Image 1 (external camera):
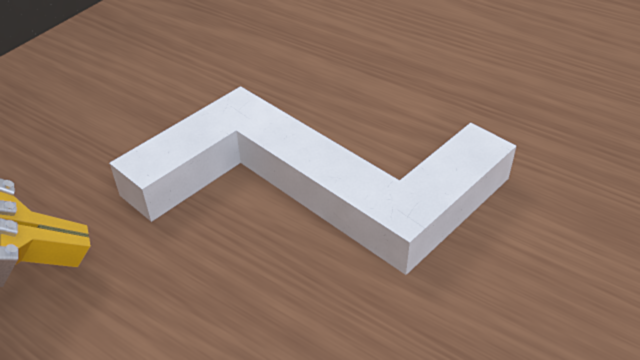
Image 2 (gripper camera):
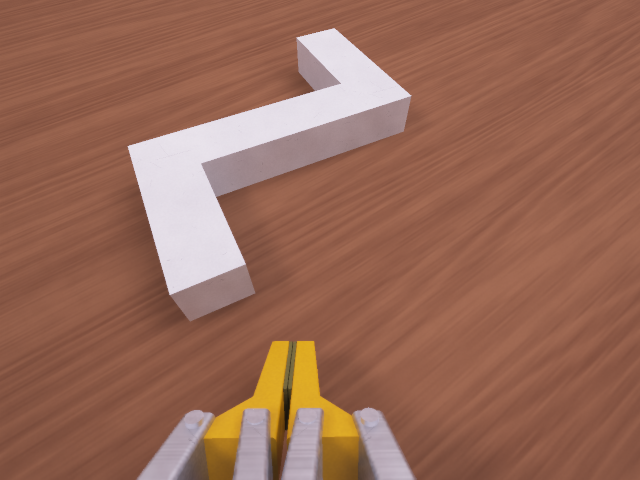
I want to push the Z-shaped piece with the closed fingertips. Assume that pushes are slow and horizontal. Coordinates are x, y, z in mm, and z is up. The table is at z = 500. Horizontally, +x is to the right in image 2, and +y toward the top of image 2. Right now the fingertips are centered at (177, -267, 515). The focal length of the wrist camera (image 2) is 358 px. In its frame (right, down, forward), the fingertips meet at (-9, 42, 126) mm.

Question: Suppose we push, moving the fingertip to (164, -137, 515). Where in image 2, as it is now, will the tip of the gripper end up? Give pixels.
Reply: (280, 126)

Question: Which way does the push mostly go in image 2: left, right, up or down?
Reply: up

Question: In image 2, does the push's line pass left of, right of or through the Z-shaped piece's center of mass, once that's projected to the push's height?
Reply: Through it

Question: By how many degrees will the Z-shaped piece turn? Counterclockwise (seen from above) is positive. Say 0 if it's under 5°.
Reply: 0
